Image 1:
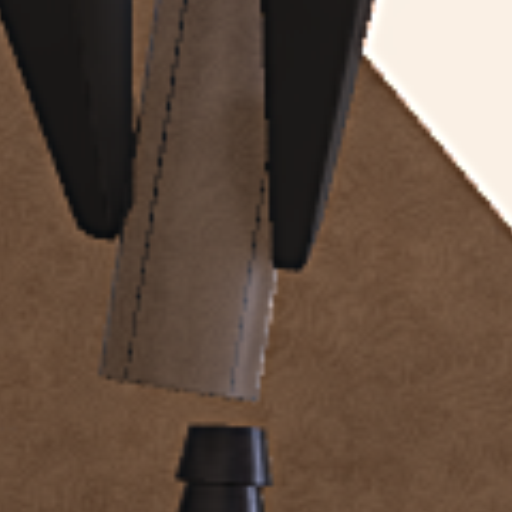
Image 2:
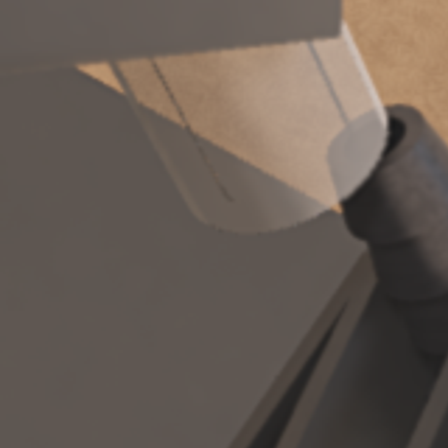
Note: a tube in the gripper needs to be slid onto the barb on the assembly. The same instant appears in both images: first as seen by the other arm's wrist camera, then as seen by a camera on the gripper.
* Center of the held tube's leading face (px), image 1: [178, 389]
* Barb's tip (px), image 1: [228, 426]
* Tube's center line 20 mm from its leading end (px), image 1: [208, 198]
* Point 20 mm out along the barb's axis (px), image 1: [241, 239]
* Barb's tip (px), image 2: [375, 139]
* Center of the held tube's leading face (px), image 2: [285, 157]
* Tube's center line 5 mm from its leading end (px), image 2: [260, 108]
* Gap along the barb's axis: 3.3 mm
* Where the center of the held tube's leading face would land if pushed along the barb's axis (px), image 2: [303, 189]
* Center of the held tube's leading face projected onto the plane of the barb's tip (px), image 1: [176, 421]

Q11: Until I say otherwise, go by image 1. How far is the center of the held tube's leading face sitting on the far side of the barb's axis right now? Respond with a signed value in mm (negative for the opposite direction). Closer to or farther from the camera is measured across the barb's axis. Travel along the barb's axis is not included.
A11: -3.9

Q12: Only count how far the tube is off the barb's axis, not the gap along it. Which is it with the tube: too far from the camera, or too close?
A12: Too close to the camera, 3.9 mm.

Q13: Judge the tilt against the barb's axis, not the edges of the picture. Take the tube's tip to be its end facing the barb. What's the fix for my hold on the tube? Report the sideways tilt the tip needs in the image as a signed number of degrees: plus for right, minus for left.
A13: 5°

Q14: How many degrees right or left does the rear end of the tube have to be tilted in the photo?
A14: 5° left.

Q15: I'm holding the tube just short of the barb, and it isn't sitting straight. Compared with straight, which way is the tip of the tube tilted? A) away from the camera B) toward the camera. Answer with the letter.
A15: A

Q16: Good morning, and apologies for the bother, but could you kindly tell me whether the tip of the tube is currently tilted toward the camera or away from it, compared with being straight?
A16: Away

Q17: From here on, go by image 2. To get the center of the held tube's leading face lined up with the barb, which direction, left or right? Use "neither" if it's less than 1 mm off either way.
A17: Right

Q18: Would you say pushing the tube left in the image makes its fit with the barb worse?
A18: Yes
